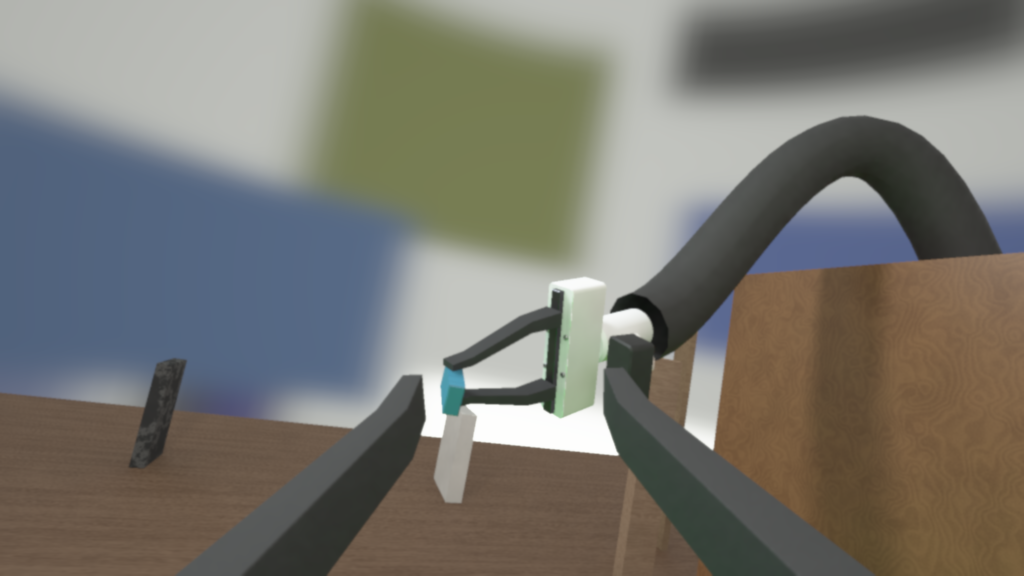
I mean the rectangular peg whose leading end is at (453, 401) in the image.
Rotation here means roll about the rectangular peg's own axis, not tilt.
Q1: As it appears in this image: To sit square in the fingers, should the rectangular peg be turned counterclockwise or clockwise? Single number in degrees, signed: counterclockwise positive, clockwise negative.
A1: 12
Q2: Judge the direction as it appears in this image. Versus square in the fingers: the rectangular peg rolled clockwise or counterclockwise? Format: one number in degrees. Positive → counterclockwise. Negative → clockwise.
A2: -12
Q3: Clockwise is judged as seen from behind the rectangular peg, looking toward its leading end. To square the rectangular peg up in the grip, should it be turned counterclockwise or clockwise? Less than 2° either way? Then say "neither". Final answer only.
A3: clockwise
